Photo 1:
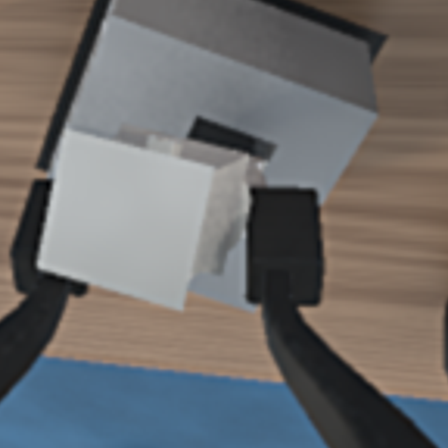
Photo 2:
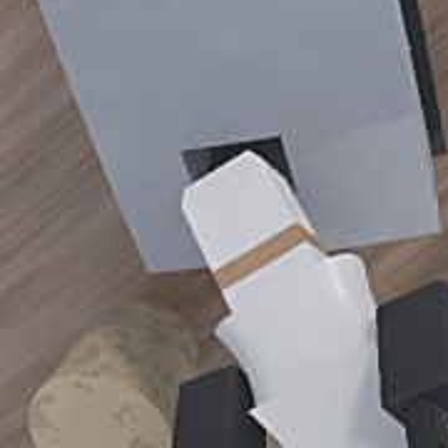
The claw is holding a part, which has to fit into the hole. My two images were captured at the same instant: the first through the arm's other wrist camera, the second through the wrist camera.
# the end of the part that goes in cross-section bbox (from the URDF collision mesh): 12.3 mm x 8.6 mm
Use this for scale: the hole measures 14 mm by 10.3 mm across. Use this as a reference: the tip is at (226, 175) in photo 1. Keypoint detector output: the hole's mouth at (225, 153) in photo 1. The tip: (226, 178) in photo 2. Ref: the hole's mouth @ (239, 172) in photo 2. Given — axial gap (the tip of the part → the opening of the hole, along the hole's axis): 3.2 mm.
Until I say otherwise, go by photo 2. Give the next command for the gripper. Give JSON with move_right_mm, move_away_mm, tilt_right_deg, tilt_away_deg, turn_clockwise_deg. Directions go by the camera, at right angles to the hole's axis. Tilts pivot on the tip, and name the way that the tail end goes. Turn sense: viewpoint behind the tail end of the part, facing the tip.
{"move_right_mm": 1.6, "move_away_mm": 1.3, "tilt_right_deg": -30, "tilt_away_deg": -18, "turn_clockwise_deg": 14}
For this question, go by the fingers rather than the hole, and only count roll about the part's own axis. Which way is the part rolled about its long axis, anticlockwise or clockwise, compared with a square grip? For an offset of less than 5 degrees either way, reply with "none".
clockwise
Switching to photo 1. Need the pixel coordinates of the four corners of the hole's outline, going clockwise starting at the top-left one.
(196, 115), (278, 144), (252, 190), (174, 162)
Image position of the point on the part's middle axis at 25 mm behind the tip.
(185, 192)
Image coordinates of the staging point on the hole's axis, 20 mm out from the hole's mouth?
(219, 238)
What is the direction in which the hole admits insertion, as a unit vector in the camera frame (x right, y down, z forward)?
[0.09, -0.59, 0.80]
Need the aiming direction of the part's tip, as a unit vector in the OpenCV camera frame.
[0.28, -0.04, 0.96]
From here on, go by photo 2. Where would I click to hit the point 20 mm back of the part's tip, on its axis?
(291, 301)
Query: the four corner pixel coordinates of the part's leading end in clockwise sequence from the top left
(185, 188), (247, 150), (267, 167), (207, 204)
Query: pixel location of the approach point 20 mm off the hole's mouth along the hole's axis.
(225, 272)
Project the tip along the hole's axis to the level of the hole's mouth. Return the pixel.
(229, 164)
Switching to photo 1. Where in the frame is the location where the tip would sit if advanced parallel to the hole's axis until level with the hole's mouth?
(227, 163)
